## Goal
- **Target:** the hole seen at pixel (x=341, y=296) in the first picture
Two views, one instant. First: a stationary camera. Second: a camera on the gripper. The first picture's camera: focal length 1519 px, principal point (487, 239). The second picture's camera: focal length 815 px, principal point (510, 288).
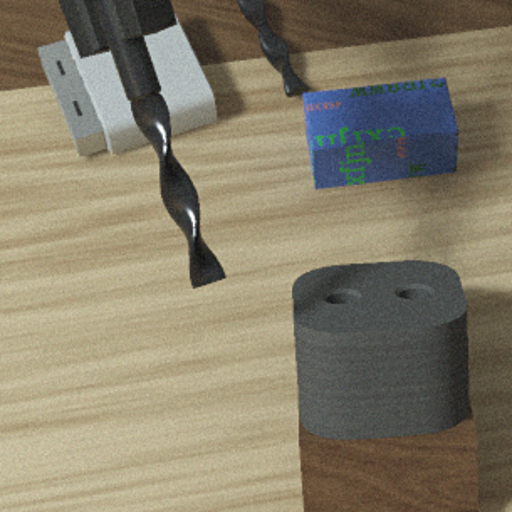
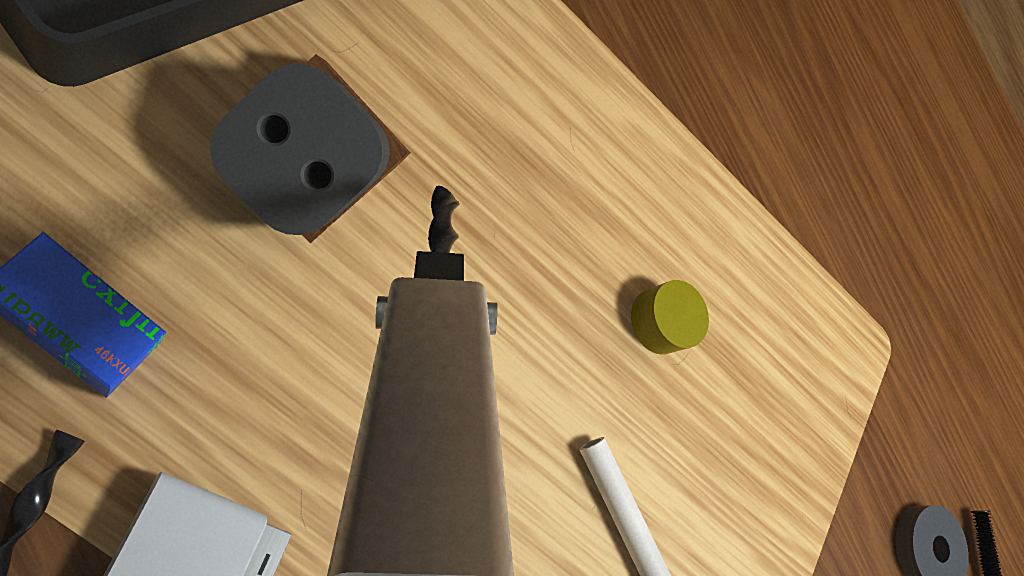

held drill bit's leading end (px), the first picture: (209, 283)
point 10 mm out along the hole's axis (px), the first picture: (338, 254)
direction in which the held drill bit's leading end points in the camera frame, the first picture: [0.30, 0.95, 0.12]
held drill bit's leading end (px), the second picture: (445, 195)
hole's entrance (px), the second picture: (317, 175)
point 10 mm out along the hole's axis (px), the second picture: (310, 176)
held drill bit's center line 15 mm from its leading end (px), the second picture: (444, 222)
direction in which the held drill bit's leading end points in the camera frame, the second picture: [-0.05, -0.51, 0.86]
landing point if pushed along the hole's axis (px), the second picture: (446, 192)
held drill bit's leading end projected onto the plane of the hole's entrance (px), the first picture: (215, 346)
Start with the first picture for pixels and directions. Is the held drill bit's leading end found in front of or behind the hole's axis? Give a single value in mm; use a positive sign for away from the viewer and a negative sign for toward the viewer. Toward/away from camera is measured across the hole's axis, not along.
-21.4
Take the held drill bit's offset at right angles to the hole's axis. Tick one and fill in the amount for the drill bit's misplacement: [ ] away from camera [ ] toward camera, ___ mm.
Toward camera, 21.4 mm
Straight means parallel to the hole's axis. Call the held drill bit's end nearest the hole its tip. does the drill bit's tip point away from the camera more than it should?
no
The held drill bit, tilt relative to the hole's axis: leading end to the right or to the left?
right
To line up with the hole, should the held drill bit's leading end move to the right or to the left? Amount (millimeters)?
right, 27.2 mm
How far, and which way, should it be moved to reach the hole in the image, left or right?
27.2 mm right
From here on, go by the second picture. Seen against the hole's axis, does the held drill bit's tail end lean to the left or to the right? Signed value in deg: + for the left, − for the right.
1
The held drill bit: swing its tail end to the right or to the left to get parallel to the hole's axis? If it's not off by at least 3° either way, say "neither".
neither
